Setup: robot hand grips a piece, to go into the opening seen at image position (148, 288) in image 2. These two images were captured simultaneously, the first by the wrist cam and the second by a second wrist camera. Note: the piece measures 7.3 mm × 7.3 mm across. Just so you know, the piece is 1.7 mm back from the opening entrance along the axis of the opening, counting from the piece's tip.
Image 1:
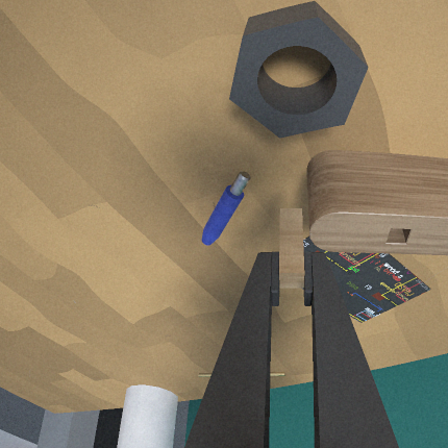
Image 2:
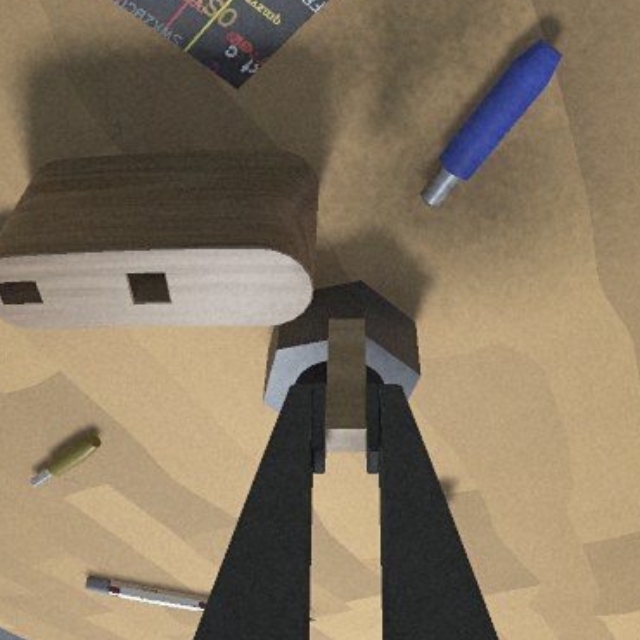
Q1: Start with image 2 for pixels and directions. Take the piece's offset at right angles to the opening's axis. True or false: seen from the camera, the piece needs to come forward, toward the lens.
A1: True
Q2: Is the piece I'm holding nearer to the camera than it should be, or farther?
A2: It's farther than it should be.
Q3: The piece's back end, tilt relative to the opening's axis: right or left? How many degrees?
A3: 0°
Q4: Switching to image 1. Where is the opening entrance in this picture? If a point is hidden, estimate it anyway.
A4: (398, 236)
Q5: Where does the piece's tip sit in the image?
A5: (291, 216)
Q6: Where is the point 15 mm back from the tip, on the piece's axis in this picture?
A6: (291, 249)
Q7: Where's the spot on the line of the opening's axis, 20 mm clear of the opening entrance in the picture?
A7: (408, 280)
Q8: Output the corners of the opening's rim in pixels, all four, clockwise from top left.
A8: (390, 229), (411, 229), (406, 243), (386, 243)
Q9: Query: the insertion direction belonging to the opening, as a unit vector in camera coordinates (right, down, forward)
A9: [0.00, -0.81, 0.59]
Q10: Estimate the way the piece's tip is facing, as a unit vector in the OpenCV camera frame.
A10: [-0.01, -0.80, 0.60]
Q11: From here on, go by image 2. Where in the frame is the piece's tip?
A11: (346, 331)
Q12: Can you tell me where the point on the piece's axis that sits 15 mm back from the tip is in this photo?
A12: (346, 388)
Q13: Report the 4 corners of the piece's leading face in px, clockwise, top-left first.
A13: (328, 319), (365, 319), (364, 344), (329, 343)
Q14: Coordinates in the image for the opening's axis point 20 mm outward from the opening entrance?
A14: (127, 362)
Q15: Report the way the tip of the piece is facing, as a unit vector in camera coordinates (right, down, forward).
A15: [0.01, -0.81, 0.58]
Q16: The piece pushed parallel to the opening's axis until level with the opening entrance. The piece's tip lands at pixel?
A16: (346, 326)
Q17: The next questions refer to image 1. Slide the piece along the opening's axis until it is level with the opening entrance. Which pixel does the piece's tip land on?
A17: (291, 212)
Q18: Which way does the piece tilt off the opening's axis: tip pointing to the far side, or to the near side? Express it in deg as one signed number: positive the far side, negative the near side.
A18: 1
